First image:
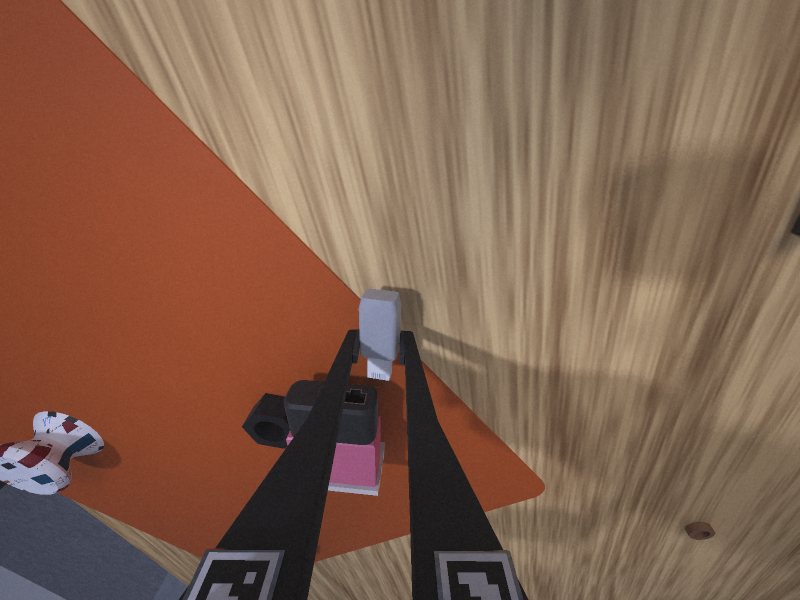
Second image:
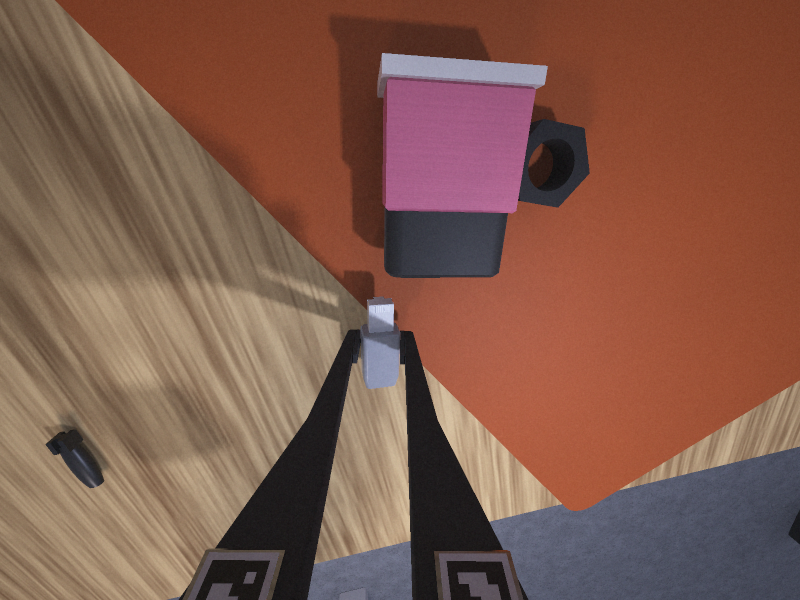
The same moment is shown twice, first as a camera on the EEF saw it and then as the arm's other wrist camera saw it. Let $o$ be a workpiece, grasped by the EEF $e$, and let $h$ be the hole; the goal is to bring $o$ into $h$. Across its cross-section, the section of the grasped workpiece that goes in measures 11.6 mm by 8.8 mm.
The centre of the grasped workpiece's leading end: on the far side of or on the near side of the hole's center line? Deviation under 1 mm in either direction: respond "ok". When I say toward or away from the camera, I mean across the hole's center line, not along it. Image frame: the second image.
Far side

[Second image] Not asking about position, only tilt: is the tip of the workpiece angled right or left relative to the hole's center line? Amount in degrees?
0°

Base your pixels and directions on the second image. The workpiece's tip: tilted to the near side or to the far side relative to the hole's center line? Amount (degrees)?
Near side, 5°

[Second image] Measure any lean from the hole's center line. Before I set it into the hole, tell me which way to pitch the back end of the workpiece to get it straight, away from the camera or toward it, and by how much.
Toward the camera by 5°
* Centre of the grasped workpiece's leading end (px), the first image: x=379, y=375
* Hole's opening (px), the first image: x=354, y=397
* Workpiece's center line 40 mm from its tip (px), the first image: x=380, y=308
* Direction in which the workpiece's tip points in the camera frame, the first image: [-0.04, 0.89, 0.46]
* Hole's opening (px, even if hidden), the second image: x=412, y=272
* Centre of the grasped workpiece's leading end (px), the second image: x=380, y=301
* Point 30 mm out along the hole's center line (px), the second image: x=409, y=332
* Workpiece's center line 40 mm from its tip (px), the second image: x=380, y=369
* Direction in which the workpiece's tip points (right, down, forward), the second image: [0.04, -0.89, -0.46]
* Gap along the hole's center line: 15.1 mm
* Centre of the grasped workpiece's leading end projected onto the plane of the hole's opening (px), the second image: x=380, y=270
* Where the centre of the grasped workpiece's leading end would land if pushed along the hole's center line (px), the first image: x=380, y=395

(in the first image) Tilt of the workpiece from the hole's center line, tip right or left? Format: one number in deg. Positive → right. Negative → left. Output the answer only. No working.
-1
